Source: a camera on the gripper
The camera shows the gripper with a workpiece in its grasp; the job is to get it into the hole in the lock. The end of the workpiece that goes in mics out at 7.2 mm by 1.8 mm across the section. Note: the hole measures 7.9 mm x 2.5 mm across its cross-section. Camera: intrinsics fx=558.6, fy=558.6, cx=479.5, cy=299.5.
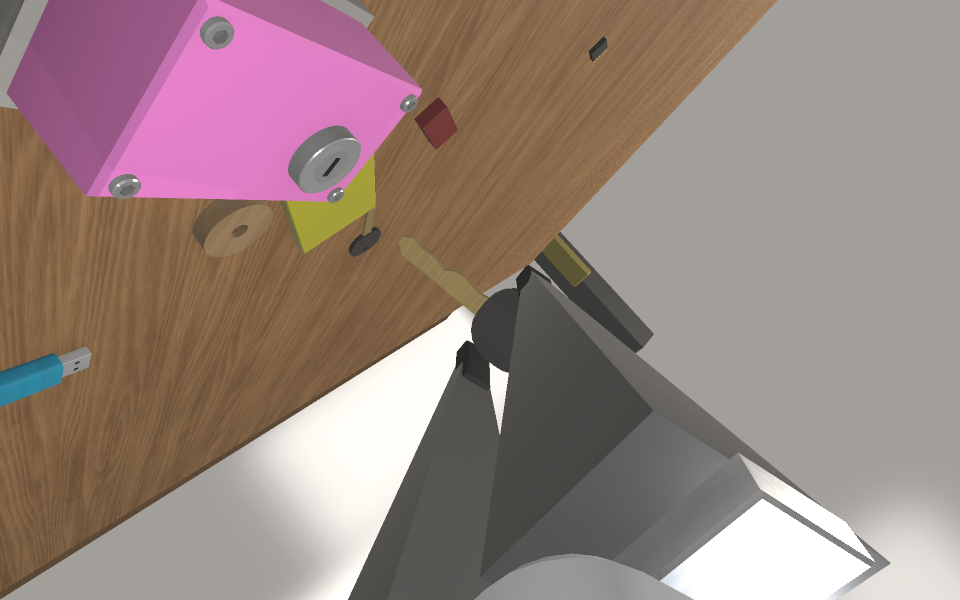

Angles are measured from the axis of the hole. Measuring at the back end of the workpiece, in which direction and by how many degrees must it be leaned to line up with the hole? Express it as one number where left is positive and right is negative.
+9.6°
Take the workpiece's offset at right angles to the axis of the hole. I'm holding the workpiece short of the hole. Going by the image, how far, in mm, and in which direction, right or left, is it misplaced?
2.0 mm, right
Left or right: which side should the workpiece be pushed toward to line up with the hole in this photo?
left
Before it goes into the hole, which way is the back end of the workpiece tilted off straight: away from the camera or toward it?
The back end is tilted 4.4° away from the camera.
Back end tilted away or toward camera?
away
